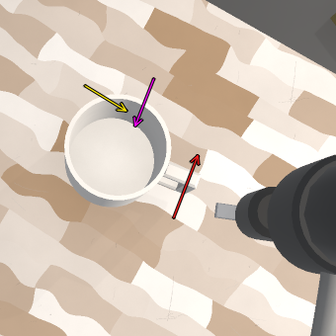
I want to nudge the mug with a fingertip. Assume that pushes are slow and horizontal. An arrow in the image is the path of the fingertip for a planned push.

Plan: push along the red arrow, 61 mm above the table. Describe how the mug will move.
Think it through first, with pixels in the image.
The push goes from (173, 217) to (197, 155).
In the image, it goes mostly up.
The center of mass is at (120, 157).
The push's line passes right of the center of mass.
Pushing up, right of the center of mass, turns it counterclockwise.
Answer: It slides, and turns counterclockwise by about 25° (seen from above).
